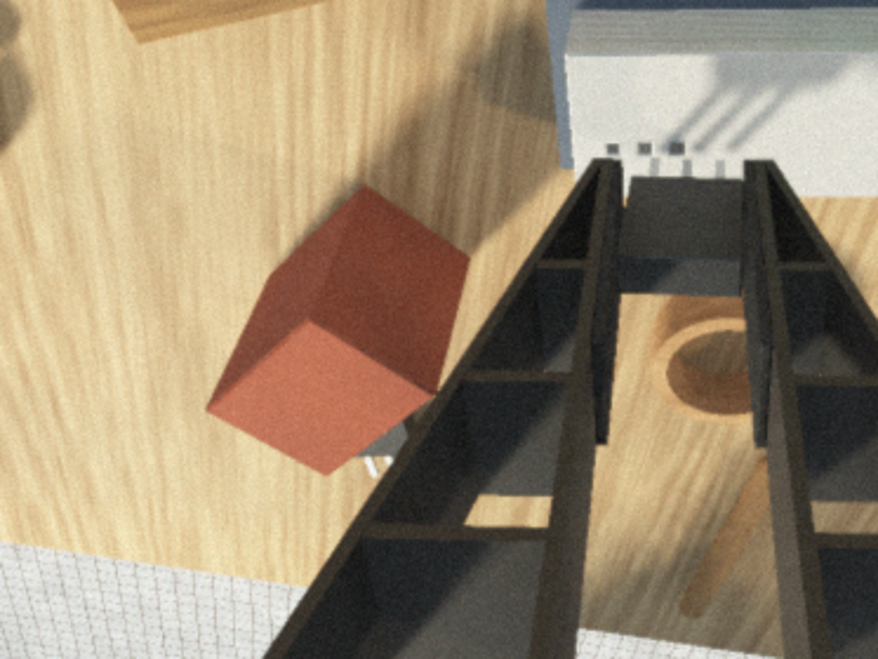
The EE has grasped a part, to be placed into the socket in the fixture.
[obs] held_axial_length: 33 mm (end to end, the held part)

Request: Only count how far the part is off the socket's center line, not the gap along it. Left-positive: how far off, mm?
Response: -6.7 mm
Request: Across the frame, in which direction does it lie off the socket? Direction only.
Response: right
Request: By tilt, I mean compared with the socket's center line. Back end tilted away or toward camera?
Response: toward
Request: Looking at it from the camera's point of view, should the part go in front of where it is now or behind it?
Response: front
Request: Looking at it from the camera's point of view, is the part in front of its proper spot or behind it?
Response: behind
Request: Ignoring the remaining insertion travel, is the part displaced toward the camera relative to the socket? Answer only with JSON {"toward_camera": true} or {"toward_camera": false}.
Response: {"toward_camera": false}
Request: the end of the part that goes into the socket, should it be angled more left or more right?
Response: left
